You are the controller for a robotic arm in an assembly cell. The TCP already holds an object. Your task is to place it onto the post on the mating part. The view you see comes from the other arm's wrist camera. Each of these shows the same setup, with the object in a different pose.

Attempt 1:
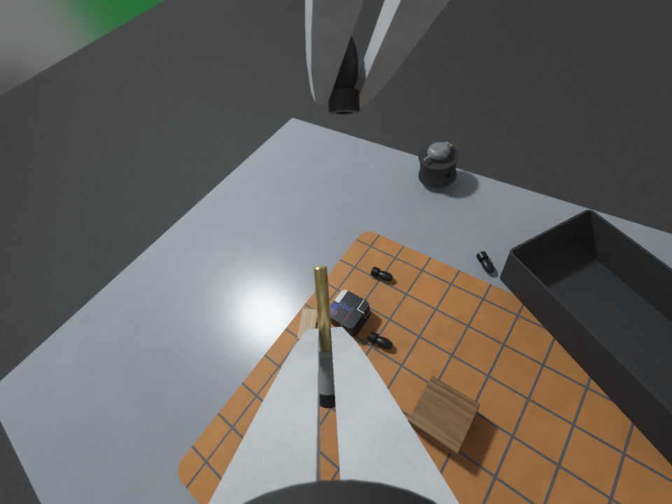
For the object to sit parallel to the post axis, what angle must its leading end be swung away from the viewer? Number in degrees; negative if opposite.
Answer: -5

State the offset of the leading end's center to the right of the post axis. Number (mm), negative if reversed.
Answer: 15.4
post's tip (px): x=320, y=266

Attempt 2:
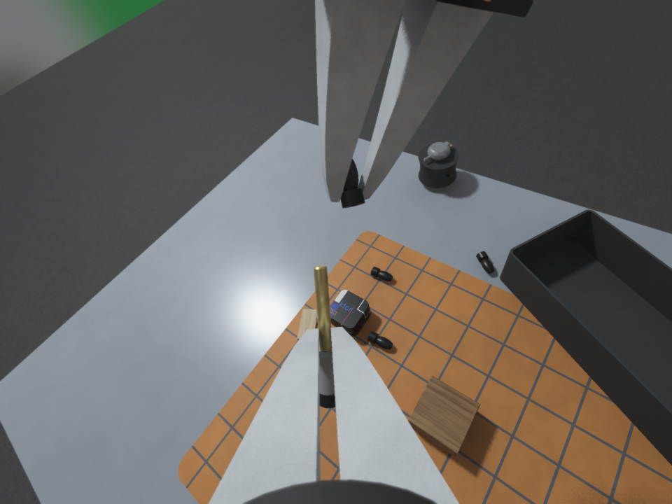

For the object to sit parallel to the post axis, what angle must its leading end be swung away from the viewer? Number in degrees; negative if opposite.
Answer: 6

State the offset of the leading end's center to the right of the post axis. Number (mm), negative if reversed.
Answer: 19.5
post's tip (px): x=320, y=266

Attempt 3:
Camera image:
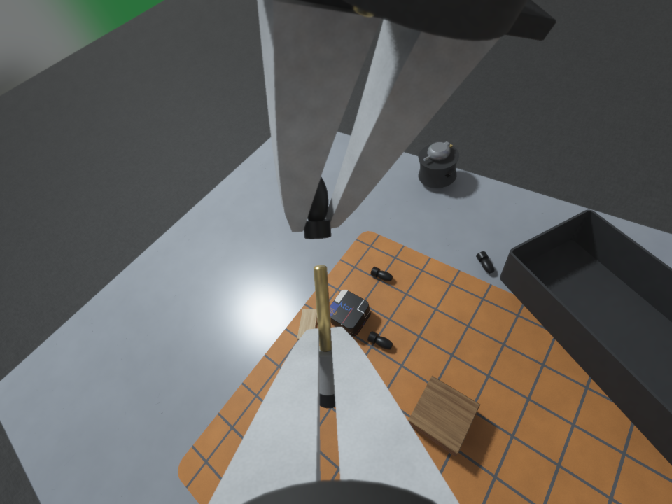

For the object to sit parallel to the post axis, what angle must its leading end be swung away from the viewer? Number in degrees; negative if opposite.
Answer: 0

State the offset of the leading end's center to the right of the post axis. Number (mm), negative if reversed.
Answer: 0.0
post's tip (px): x=320, y=266

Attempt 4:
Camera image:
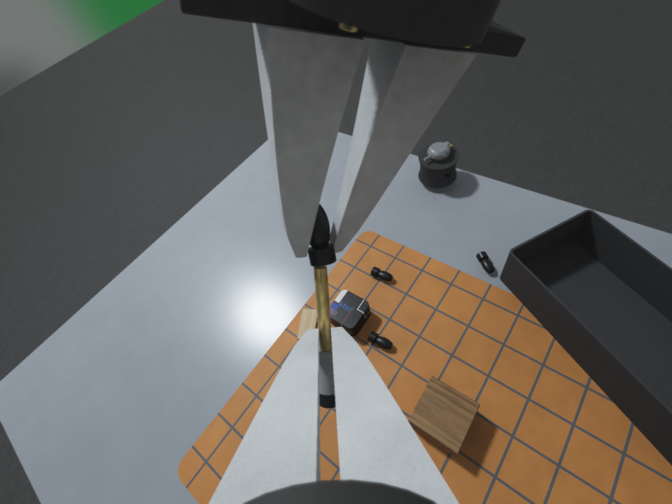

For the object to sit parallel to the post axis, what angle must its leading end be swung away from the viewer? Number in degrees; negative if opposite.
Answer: -2

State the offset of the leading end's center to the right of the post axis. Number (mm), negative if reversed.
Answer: 1.8
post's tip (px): x=320, y=266

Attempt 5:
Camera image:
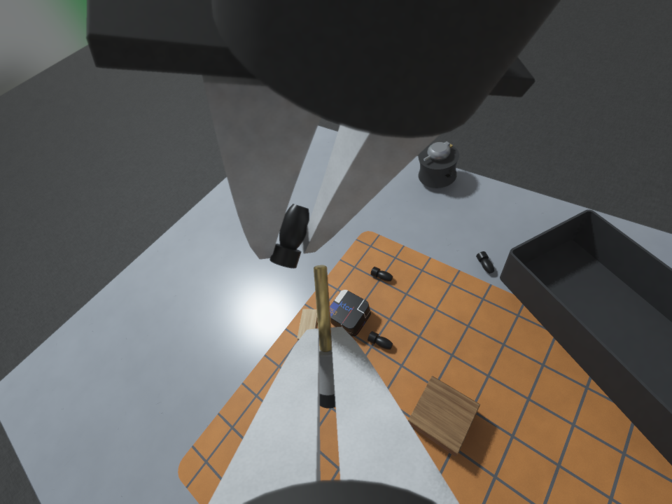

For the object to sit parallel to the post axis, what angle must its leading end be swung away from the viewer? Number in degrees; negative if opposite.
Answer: 3

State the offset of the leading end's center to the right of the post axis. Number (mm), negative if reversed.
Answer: -17.5
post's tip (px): x=320, y=266

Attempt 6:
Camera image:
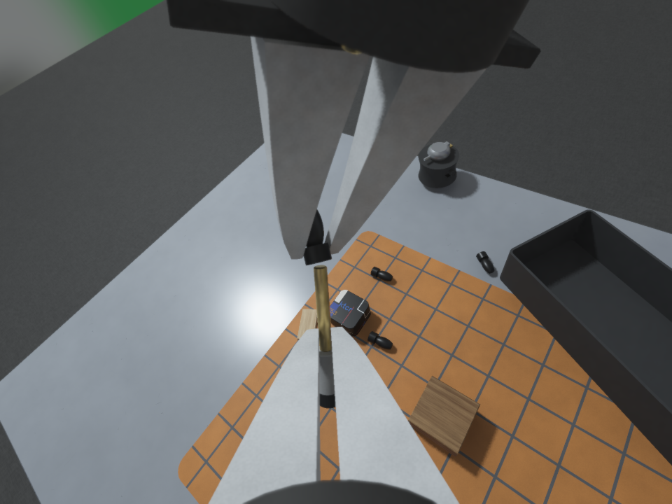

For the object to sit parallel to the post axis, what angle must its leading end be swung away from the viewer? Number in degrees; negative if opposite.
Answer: 10

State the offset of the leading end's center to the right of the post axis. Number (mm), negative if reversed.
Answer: -0.4
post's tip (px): x=320, y=266

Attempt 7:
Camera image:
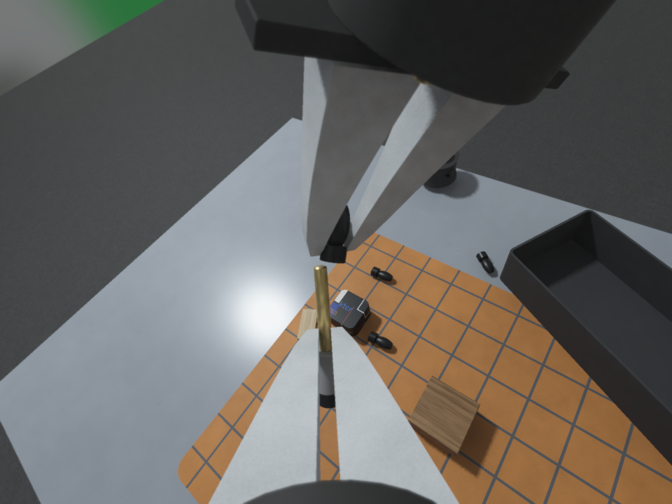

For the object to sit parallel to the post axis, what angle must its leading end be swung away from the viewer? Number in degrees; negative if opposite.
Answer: 4

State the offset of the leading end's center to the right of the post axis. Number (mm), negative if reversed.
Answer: 6.2
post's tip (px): x=320, y=266

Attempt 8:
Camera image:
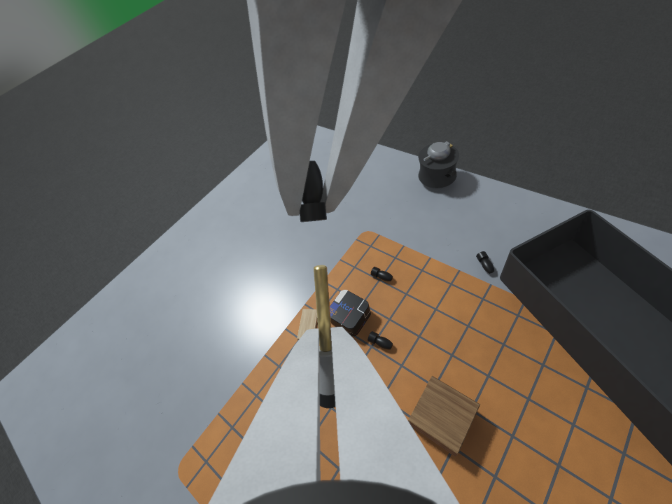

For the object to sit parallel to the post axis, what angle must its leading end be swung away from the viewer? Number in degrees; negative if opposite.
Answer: 5

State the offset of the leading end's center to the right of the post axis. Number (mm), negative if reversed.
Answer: -1.5
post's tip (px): x=320, y=266
